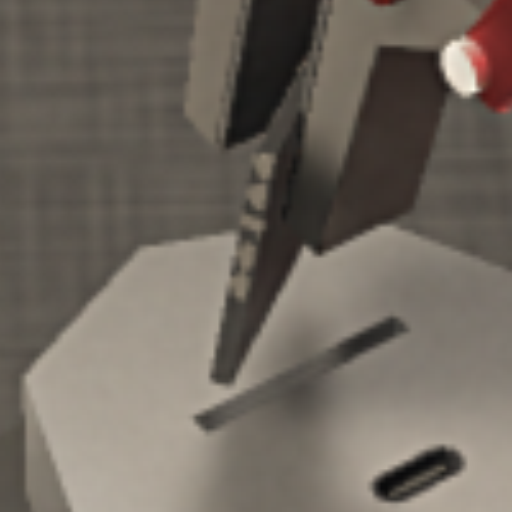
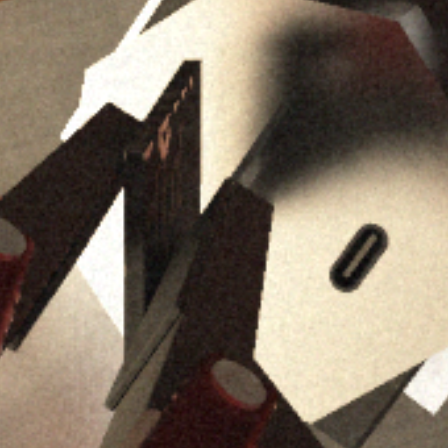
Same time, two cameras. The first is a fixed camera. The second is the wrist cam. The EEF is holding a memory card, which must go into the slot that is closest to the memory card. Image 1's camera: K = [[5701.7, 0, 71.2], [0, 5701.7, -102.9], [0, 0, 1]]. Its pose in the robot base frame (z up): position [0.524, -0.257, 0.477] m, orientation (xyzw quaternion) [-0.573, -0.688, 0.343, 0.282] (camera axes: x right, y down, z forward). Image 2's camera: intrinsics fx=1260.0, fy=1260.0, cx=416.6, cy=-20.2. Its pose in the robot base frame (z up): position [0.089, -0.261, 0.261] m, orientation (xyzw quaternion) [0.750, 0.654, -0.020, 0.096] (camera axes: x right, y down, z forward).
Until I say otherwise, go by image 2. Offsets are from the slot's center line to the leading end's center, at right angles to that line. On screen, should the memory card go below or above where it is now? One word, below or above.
below
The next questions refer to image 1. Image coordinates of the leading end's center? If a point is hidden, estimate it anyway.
(265, 299)
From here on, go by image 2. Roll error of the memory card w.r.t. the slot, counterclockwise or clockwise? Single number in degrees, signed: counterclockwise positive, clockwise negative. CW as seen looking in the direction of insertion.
31.8
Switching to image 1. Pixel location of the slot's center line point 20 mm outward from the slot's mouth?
(306, 212)
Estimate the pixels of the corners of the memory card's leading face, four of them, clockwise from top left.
(299, 211), (319, 219), (229, 389), (209, 381)
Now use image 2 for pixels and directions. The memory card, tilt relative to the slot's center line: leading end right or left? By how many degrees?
left, 8.9°
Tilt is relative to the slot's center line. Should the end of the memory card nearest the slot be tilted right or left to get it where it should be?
right
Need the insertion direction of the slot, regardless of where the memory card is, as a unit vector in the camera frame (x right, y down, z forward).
[0.15, -0.12, 0.98]
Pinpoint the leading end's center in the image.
(192, 155)
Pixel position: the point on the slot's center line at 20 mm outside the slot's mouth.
(191, 224)
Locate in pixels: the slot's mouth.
(244, 174)
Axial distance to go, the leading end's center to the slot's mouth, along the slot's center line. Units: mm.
5.1 mm
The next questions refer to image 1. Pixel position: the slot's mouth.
(301, 373)
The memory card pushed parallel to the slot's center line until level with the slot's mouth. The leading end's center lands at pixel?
(264, 339)
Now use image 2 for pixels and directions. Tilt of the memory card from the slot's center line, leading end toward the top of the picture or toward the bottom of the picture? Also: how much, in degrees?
up, 5.1°
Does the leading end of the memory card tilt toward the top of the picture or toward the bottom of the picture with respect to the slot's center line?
up
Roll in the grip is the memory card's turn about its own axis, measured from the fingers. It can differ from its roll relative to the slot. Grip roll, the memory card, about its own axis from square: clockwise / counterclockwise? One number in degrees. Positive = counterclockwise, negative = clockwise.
31.8
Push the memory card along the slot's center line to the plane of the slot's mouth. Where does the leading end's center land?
(206, 144)
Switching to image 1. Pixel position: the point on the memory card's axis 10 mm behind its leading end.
(279, 229)
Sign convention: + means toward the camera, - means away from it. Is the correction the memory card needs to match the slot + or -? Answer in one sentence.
The correction is +.
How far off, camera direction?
4.8 mm too far from the camera.
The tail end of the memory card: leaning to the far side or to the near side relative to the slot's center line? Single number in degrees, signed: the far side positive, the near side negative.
-7.5
